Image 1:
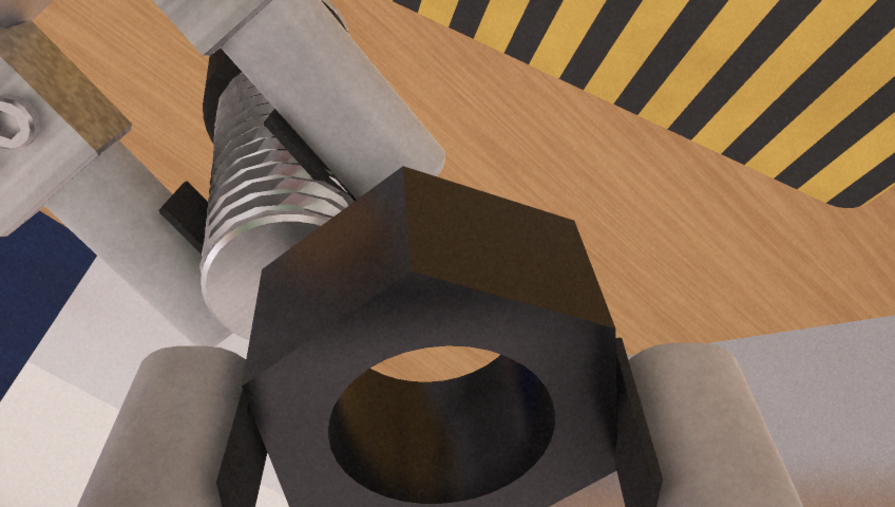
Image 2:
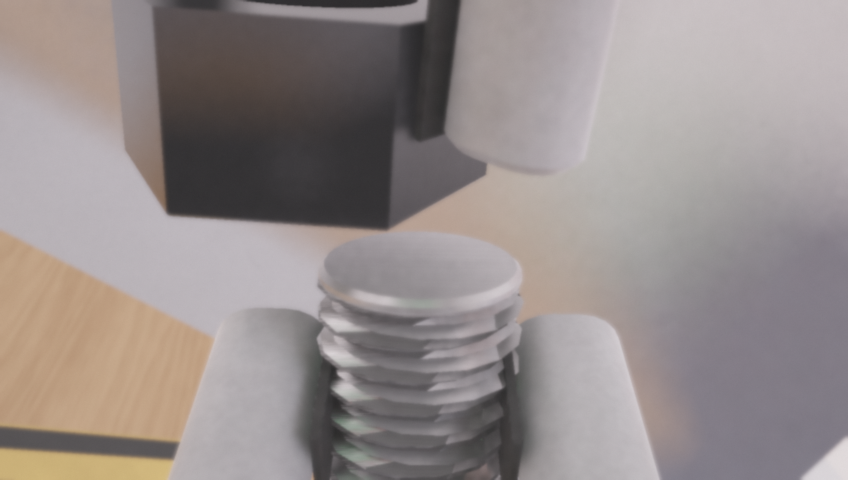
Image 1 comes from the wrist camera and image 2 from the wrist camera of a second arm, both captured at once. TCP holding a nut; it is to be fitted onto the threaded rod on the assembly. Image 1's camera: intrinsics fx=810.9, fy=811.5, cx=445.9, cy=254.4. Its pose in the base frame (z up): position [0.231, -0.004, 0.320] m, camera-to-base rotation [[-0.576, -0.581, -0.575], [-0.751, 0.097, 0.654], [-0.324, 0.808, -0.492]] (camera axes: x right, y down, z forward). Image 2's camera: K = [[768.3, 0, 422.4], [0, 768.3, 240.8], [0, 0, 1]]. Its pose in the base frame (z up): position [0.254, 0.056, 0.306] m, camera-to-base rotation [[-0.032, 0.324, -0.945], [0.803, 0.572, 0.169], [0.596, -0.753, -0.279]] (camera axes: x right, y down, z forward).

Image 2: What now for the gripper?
Swing the nut's rear end 2.4° to the left and 5.0° further from the camera, pivoting on its leading end. Shift the nut 11.1 mm to the right and 10.0 mm nearer to the camera. Then slide it straight on.
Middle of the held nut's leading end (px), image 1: [430, 312]
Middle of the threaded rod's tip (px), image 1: [289, 287]
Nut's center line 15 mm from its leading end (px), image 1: [441, 415]
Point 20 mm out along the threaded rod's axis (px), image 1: [293, 423]
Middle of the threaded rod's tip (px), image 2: [420, 261]
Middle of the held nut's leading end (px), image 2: [306, 165]
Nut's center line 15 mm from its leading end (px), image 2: [307, 14]
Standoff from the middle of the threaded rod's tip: 6.9 mm
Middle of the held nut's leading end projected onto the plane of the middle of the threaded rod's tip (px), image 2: [308, 229]
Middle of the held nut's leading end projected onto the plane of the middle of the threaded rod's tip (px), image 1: [421, 273]
